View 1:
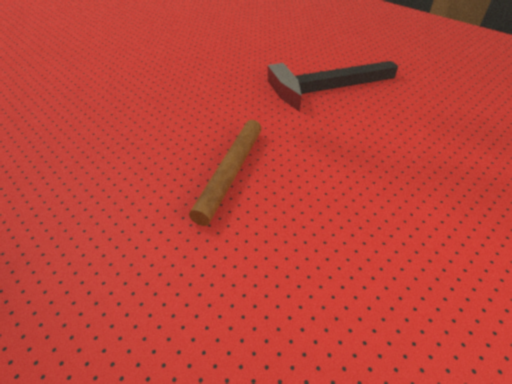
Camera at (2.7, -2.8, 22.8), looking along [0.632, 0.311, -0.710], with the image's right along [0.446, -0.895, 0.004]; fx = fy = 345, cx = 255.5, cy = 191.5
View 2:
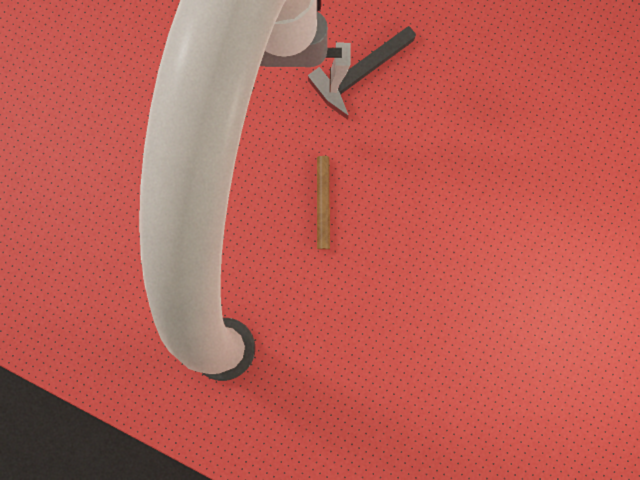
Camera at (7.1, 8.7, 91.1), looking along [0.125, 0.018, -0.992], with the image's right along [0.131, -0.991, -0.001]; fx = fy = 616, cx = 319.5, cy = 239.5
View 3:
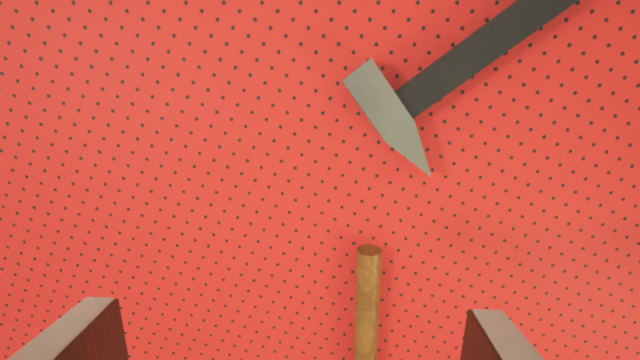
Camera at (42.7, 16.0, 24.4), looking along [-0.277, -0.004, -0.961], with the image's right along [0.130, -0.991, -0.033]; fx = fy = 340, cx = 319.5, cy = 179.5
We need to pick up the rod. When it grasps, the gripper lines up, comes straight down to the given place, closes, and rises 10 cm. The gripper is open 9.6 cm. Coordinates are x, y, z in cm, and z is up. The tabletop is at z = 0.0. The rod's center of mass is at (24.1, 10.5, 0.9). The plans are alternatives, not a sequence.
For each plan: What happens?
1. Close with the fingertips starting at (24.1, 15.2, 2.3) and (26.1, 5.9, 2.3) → The fingers miss it, and close on air.
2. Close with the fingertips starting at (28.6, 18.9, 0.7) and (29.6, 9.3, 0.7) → It's held firmly, and lifts cleanly.
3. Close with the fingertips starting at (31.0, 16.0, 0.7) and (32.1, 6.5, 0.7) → It's held firmly, and lifts cleanly.
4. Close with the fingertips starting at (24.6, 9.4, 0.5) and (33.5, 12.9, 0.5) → A finger hits the rod on the way in.
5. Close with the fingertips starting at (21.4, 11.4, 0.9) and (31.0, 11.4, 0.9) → A finger hits the rod on the way in.
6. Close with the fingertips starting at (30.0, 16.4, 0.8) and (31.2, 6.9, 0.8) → It's held firmly, and lifts cleanly.
